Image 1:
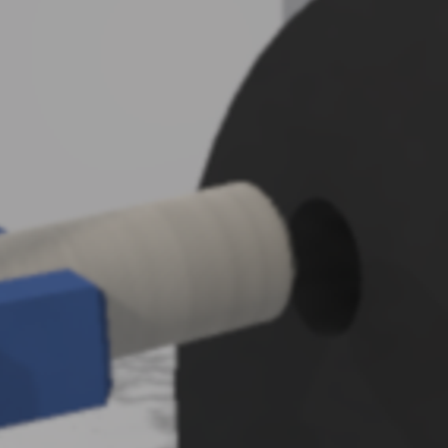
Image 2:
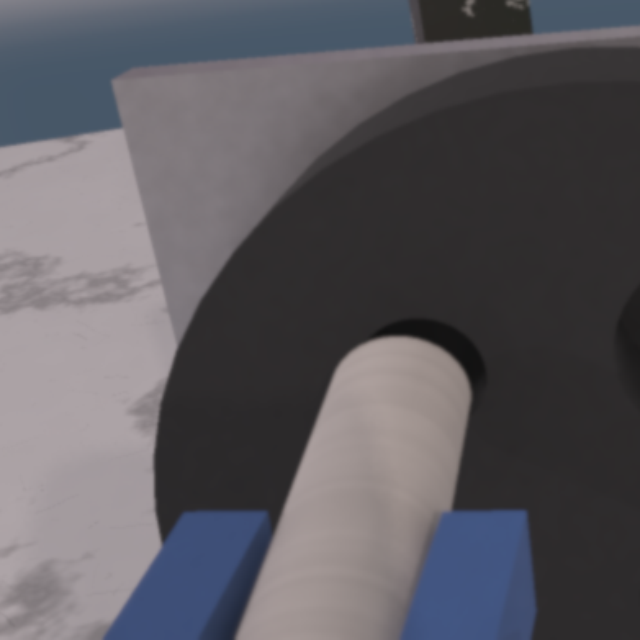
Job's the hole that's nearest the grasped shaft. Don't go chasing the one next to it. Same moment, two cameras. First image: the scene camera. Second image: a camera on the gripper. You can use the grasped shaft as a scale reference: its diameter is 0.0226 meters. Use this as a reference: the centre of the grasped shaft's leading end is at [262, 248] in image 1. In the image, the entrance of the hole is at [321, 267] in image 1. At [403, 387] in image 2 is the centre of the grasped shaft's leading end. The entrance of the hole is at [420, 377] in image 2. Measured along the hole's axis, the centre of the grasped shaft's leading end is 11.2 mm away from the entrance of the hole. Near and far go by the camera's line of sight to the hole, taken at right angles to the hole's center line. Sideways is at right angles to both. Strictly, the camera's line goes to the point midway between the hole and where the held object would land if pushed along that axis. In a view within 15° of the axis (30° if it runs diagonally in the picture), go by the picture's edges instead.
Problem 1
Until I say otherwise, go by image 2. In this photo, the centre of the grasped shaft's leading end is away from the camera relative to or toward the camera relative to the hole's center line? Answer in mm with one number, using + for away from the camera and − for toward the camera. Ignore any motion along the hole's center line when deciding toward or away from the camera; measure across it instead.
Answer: -3.6
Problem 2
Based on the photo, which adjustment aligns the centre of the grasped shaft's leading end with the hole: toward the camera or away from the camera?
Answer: away
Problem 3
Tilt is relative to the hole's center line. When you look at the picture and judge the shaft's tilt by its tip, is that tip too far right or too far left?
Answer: The tip is too far left.
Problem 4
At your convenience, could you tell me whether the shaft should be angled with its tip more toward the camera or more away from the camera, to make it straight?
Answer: Away
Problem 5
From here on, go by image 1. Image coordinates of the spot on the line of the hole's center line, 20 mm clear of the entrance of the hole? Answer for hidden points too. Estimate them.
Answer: [217, 280]
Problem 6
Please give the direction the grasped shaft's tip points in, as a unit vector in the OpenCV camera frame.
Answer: [0.86, -0.15, 0.48]
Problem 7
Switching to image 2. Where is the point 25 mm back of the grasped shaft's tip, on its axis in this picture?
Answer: [376, 486]
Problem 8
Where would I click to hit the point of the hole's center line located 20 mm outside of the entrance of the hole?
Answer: [399, 437]
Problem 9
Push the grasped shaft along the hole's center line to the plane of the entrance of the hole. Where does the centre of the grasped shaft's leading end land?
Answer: [415, 356]
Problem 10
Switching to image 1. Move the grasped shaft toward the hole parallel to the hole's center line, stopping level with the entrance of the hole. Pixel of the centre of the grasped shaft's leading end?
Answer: [319, 242]
